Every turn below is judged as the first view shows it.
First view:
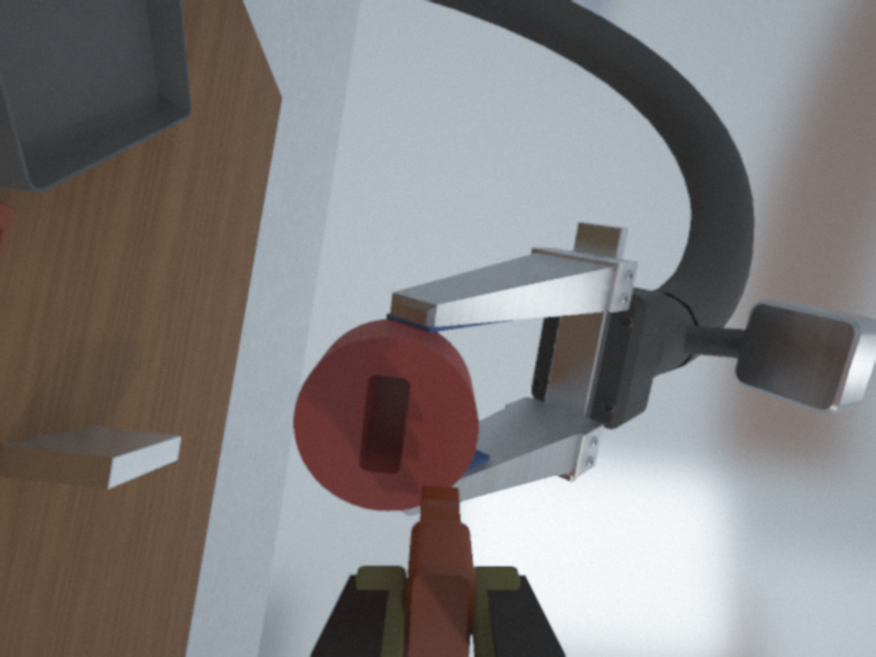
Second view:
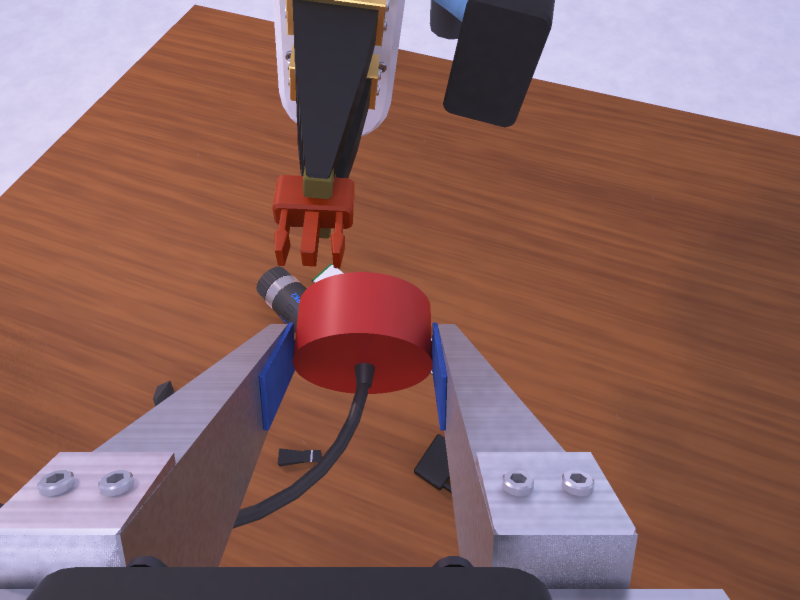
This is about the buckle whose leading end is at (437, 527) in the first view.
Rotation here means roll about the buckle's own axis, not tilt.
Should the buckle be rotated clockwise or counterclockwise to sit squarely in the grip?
Counterclockwise
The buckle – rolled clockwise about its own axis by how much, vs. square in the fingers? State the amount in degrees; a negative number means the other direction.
3
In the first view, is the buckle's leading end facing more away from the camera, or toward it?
Away
